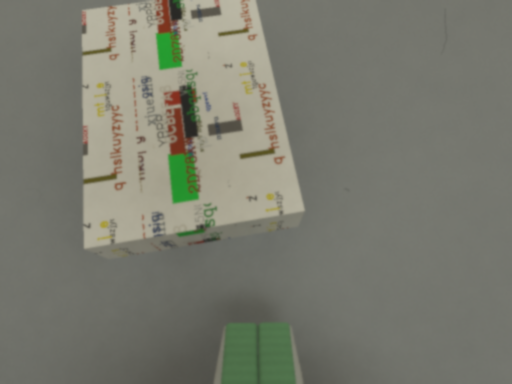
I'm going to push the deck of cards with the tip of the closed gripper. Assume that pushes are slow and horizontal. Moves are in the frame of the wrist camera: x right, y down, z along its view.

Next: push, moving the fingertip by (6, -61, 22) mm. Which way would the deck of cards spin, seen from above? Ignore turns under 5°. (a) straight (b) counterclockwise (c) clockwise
b

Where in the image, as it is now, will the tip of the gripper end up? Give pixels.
(275, 147)

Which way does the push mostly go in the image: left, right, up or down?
up

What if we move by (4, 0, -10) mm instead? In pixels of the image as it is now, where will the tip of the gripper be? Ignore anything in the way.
(271, 362)
